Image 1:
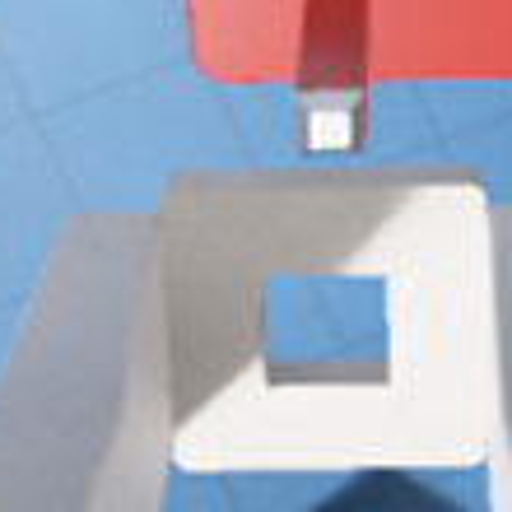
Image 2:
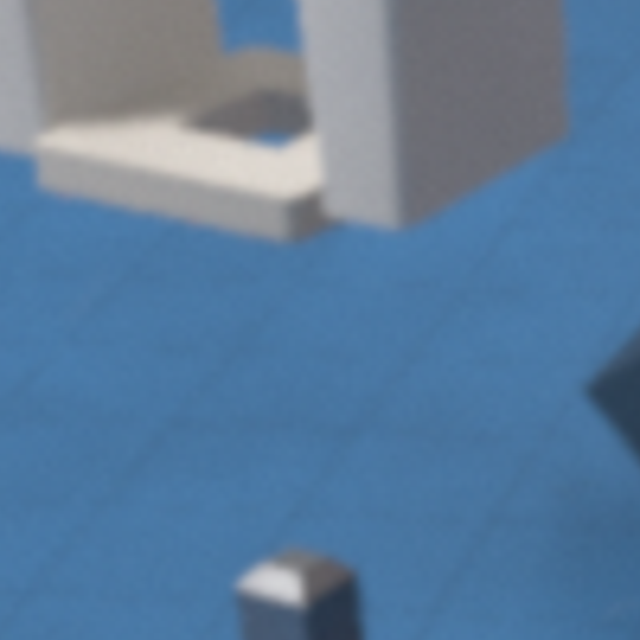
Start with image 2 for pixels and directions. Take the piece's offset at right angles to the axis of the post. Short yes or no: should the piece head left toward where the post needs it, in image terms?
Yes

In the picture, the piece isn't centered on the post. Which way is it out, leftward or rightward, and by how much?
Rightward, 1.6 mm

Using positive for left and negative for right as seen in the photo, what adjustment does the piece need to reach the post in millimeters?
+1.6 mm
